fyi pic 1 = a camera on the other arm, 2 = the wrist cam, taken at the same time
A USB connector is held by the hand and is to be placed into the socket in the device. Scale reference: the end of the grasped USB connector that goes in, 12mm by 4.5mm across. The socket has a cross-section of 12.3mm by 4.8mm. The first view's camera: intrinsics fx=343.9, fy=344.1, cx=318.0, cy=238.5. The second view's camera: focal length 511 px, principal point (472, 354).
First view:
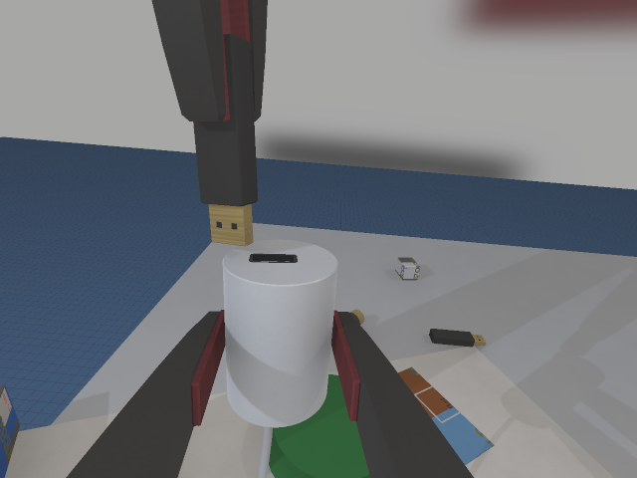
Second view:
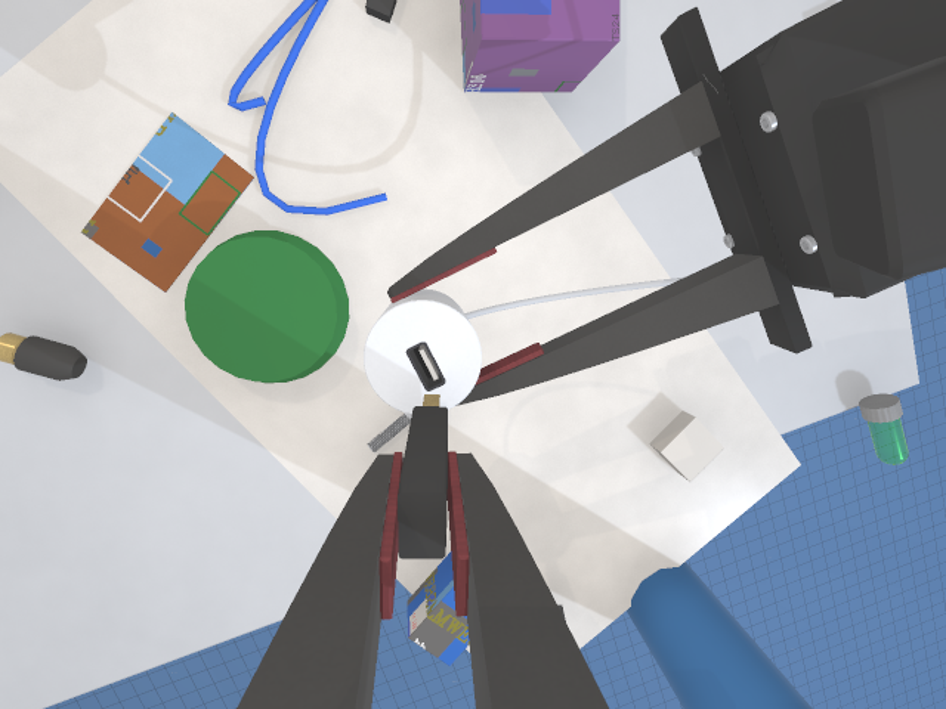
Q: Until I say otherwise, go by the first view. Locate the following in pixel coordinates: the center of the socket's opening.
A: (273, 258)
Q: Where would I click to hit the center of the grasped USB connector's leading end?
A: (232, 242)
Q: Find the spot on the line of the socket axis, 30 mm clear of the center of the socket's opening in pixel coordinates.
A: (275, 153)
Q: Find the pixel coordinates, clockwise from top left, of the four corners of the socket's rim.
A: (253, 254), (294, 255), (294, 262), (251, 261)
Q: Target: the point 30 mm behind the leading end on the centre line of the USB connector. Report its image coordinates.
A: (225, 137)
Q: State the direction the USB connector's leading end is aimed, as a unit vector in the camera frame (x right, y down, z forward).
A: [0.00, 0.96, 0.27]
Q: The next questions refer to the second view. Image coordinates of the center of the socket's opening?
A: (426, 366)
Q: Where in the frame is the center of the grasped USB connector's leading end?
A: (431, 413)
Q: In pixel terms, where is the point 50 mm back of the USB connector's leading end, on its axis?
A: (423, 514)
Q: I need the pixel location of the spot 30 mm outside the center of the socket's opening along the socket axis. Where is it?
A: (425, 395)
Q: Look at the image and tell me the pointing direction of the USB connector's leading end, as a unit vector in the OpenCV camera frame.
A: [-0.04, -0.27, 0.96]
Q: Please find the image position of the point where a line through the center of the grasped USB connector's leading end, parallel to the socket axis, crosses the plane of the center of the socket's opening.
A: (431, 410)
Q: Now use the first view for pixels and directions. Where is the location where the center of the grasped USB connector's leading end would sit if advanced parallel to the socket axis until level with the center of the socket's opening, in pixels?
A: (232, 251)
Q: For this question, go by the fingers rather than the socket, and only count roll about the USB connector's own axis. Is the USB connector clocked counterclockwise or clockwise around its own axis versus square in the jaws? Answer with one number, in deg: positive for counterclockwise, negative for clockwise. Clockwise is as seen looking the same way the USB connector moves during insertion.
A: 0
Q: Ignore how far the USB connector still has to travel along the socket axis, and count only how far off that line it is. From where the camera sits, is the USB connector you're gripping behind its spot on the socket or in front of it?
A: Behind
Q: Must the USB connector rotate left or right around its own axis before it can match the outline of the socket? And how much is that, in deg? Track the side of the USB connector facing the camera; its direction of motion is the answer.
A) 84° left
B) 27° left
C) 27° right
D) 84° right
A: C
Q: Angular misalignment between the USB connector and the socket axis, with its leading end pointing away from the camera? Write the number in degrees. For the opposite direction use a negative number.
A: -4
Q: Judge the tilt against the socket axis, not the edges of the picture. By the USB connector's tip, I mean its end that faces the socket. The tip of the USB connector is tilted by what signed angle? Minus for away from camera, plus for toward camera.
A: +4°
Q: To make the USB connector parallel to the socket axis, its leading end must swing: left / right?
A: left
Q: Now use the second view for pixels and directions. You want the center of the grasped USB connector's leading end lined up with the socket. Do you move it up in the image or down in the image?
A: up
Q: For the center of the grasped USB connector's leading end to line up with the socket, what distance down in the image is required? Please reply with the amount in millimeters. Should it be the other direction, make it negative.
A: -13.0
